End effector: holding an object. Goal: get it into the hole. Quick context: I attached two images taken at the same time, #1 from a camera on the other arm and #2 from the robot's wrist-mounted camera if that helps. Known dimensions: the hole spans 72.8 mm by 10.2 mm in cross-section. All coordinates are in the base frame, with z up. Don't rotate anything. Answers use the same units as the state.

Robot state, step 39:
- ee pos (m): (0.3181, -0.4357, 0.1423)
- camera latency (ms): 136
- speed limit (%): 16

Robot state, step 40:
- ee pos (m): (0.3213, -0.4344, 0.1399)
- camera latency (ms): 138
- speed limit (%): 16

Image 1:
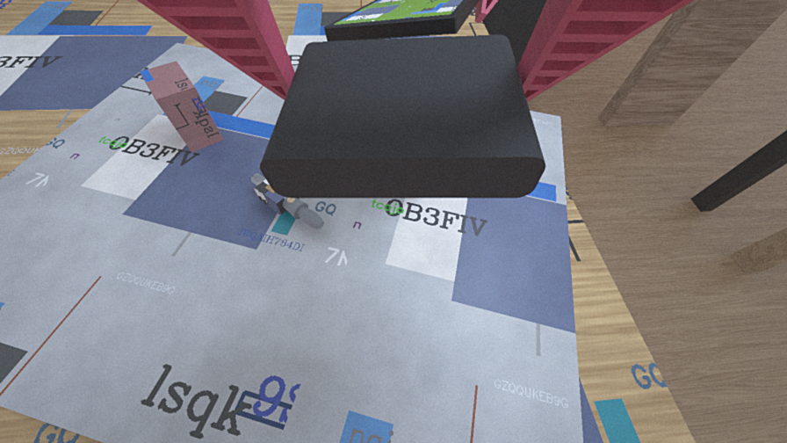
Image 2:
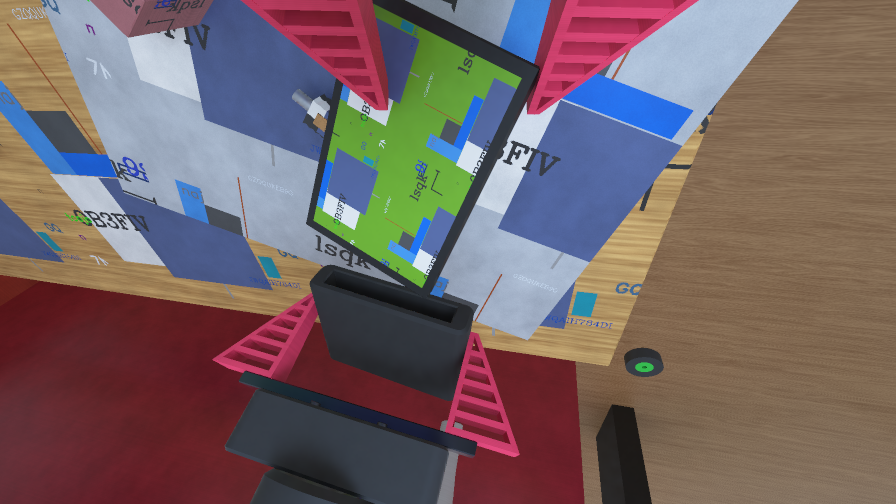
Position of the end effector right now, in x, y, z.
(0.3213, -0.4344, 0.1399)
